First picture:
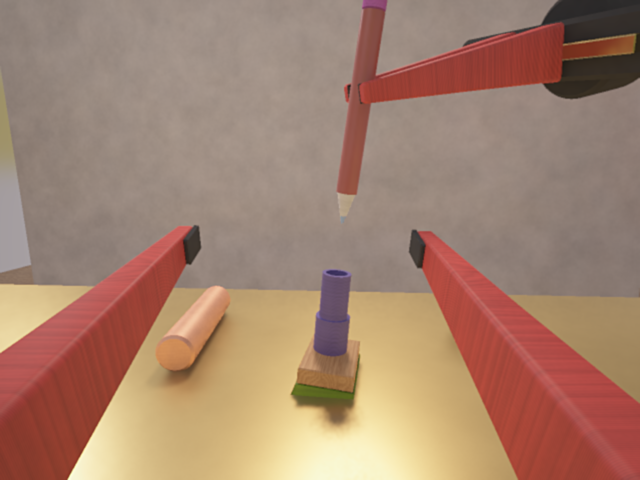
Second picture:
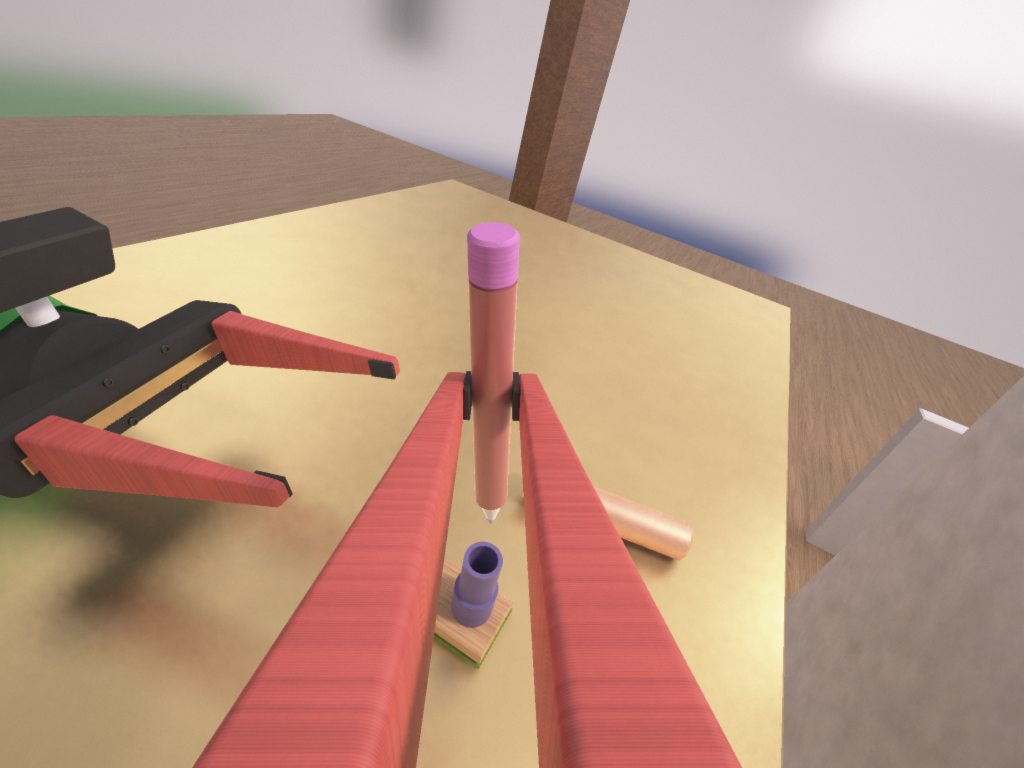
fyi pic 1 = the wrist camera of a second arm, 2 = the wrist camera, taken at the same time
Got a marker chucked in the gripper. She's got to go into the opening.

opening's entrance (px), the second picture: (483, 559)
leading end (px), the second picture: (490, 522)
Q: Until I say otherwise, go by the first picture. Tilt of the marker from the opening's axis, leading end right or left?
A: left
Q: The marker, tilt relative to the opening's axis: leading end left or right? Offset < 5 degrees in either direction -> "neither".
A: neither
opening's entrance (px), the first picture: (336, 273)
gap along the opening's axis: 32.7 mm
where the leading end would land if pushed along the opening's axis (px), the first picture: (337, 273)
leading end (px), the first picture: (342, 223)
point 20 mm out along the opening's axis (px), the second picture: (488, 537)
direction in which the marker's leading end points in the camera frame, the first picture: [-0.13, 0.95, 0.29]
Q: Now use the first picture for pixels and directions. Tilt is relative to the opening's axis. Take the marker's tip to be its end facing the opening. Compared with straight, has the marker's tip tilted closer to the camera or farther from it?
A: Farther from the camera.
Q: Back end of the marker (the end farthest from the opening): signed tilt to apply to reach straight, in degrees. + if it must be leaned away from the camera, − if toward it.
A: 7°
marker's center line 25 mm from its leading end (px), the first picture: (347, 183)
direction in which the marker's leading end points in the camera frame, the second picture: [-0.03, 0.74, 0.67]
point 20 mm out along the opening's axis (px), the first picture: (339, 242)
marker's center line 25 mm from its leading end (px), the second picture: (491, 488)
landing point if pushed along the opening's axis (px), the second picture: (481, 559)
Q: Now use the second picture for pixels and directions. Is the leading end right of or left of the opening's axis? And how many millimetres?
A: left, 0.8 mm
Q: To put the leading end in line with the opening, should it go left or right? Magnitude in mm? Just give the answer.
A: right, 0.8 mm
